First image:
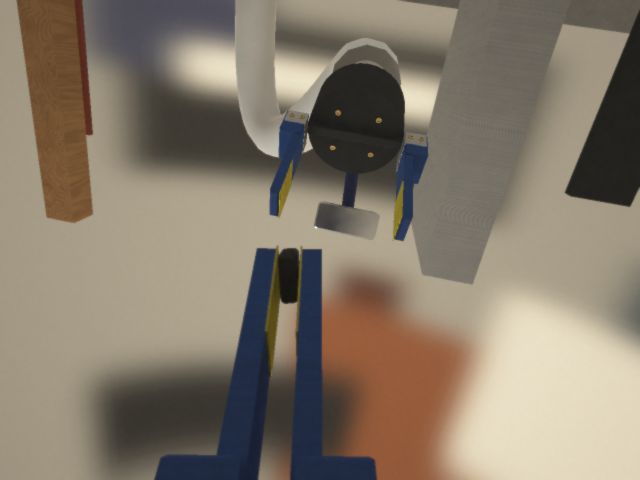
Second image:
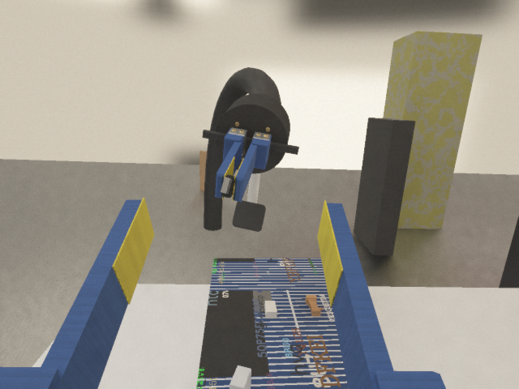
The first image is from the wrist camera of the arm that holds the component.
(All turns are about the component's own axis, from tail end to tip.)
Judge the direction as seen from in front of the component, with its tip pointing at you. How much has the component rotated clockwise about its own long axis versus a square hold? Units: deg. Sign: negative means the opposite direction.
5

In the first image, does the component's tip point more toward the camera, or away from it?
away
